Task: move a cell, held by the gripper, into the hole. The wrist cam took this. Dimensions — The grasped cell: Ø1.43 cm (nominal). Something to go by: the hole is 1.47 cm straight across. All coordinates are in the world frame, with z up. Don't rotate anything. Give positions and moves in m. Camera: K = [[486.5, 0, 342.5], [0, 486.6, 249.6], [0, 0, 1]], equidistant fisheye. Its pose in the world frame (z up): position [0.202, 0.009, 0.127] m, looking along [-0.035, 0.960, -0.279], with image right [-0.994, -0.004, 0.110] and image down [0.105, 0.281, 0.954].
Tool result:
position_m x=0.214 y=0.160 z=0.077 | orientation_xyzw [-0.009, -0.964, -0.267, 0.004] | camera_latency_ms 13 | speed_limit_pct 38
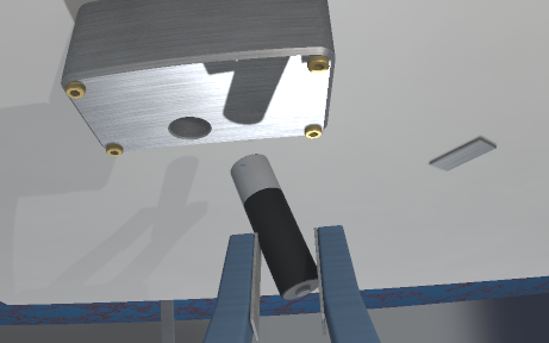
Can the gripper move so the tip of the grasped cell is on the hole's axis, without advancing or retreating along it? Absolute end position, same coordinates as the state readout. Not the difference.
x=0.234 y=0.152 z=0.077
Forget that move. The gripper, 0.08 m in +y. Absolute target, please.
x=0.214 y=0.240 z=0.077
